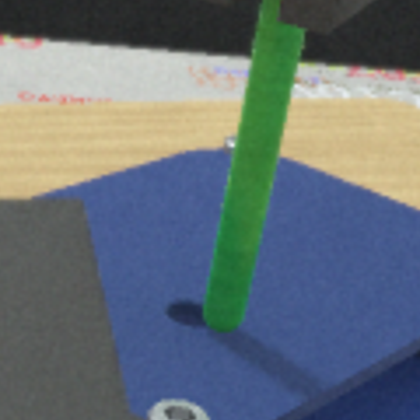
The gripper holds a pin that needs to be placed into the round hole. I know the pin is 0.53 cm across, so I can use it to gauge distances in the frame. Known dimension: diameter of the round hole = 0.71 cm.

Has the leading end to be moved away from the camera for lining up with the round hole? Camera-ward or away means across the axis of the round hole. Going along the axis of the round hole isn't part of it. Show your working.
Leading end at (220, 329), round hole at (193, 313)
Gap along the axis ≈ 0.2 mm
Pushed straight in, it lands at (220, 330)
Its miss has a component of 11.7 px toward the camera
Scale that way ≈ 3.47 px/mm
Offset = 11.7 / 3.47 = 3.4 mm
Answer: Yes

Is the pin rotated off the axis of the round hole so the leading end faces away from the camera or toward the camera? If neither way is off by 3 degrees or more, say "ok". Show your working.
If it were straight, the pin would be seen about 63° from end-on
It's seen about 58° from end-on
Its back end leans 63 - 58 = 5° toward the camera, so its leading end points away from the camera
Answer: Away
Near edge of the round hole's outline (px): (190, 325)
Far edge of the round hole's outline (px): (195, 301)
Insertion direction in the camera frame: [-0.12, 0.87, 0.48]
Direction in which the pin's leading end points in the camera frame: [-0.11, 0.82, 0.56]
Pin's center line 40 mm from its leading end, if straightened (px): (282, 18)
